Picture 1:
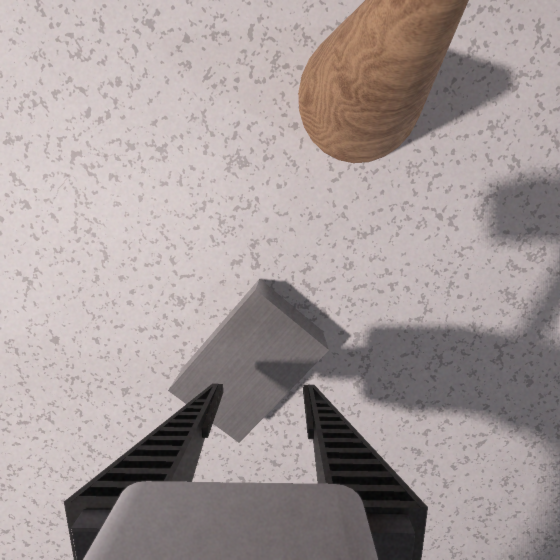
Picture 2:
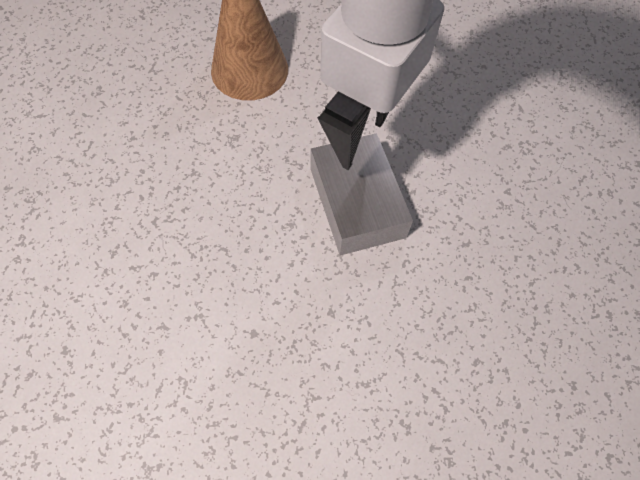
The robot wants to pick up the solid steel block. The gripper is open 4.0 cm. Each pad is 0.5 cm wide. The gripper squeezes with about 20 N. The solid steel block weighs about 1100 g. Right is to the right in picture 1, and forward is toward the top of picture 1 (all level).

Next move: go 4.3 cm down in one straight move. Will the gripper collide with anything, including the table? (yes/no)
yes
